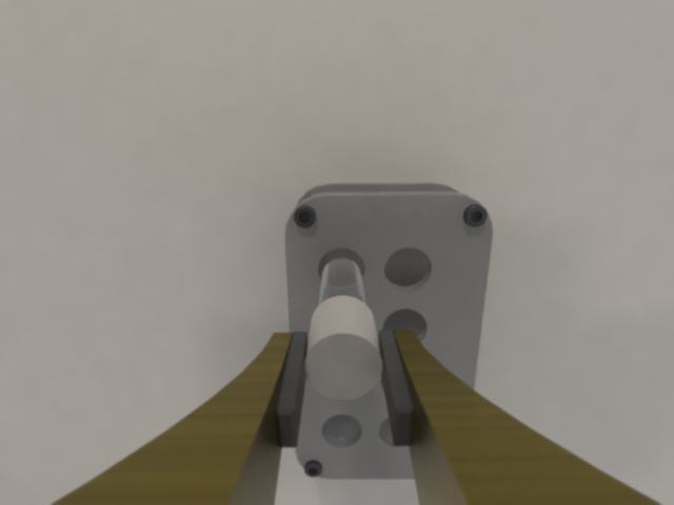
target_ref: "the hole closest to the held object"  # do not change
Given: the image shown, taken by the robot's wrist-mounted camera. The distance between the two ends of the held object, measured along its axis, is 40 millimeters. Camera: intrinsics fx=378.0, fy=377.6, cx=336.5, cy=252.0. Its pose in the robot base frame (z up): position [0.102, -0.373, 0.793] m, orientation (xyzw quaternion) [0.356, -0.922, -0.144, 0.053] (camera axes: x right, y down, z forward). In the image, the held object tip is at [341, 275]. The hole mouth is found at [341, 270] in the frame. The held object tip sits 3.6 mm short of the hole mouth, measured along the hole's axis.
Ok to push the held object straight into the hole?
Yes. It's lined up and straight, so push it straight in.
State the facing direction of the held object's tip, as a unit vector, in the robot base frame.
[0.00, 0.00, -1.00]
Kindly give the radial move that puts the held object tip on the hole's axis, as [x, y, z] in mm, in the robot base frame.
[0.0, 0.0, 0.0]
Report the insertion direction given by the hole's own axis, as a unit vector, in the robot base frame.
[0.00, 0.00, -1.00]
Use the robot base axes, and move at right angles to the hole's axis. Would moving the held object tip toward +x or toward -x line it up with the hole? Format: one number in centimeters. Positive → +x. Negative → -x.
0.00
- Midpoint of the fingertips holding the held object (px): [343, 344]
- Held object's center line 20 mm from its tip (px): [342, 310]
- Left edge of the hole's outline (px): [318, 270]
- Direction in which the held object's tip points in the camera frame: [0.00, -0.30, 0.95]
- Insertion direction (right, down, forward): [0.00, -0.30, 0.95]
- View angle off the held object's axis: 21.1 deg
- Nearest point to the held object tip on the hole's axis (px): [341, 275]
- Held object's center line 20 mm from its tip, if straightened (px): [342, 310]
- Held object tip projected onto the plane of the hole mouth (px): [341, 270]
